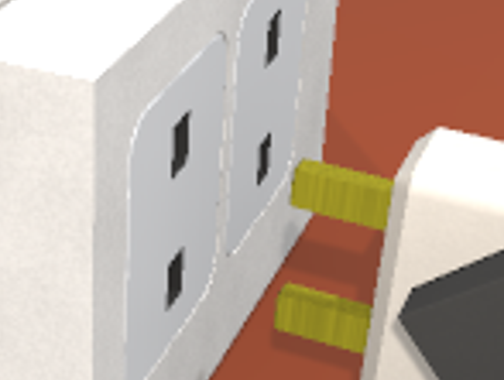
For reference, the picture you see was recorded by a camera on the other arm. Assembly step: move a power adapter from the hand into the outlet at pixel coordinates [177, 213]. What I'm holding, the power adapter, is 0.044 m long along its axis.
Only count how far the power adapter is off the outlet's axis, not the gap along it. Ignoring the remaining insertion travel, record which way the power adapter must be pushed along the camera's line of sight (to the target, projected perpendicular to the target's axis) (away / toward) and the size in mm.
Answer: Toward, 22 mm
